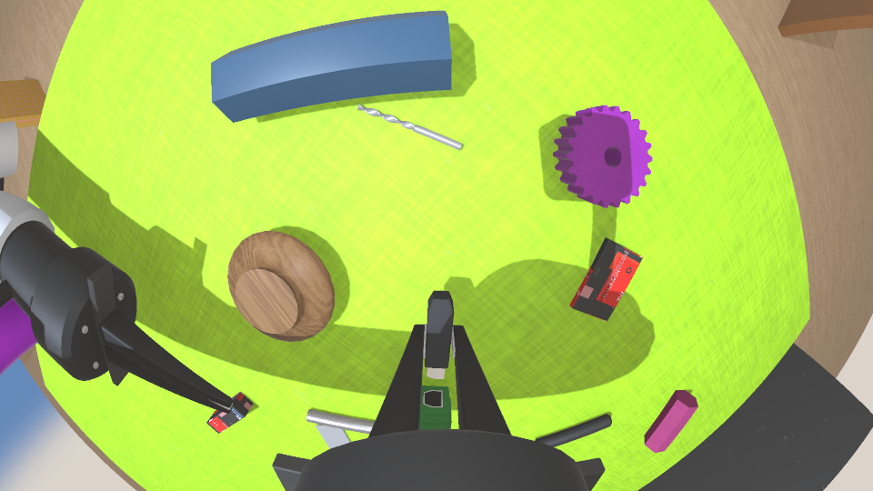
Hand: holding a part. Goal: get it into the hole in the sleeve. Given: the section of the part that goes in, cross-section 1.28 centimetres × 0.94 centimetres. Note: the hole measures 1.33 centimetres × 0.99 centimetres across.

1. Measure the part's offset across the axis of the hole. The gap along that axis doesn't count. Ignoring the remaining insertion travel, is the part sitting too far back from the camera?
Yes.
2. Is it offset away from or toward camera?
Away
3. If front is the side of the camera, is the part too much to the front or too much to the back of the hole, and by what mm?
Too much to the back, 2.6 mm.
